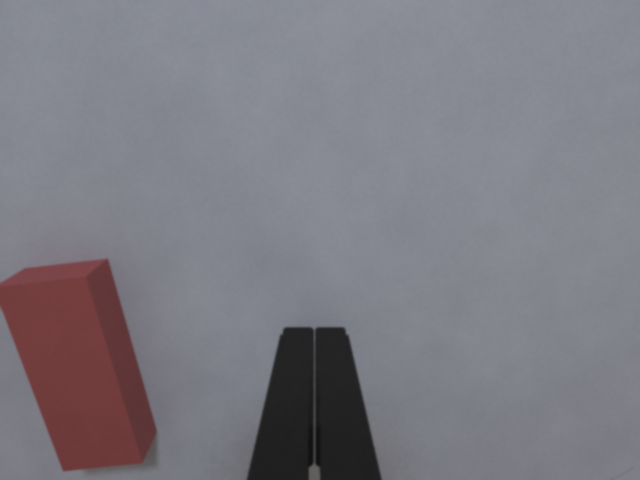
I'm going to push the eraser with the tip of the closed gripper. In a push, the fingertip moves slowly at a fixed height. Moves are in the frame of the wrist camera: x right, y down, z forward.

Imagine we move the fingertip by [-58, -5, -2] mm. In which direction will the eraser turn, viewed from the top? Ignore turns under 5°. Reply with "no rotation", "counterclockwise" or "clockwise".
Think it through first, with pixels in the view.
The push goes from [314, 344] to [67, 324].
In the view, it goes mostly left.
The center of mass is at [84, 367].
The push's line passes above the center of mass.
Pushing left, above the center of mass, turns it counterclockwise.
Answer: counterclockwise

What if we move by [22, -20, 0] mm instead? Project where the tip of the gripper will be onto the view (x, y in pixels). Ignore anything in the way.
[405, 259]

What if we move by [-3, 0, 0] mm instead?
[301, 344]
